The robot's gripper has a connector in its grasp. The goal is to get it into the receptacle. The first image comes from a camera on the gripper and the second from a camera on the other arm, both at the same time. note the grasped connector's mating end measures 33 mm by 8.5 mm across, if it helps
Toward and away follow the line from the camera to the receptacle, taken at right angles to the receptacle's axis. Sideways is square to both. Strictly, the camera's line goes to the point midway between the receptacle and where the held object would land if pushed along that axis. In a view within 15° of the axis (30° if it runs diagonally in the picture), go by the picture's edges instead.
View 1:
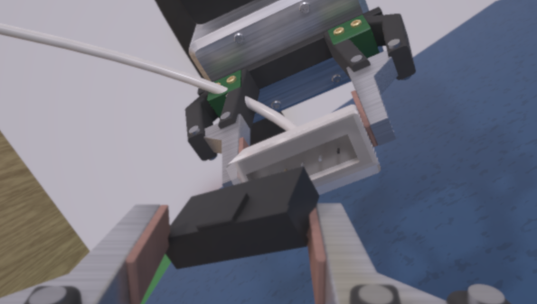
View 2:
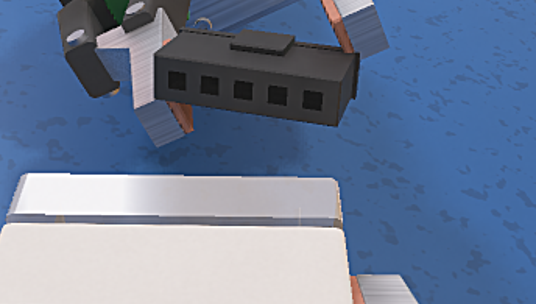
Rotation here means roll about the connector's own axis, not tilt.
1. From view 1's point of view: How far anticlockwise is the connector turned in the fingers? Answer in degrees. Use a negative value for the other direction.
+28
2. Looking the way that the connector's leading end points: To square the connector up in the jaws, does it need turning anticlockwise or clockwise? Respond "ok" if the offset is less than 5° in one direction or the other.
clockwise
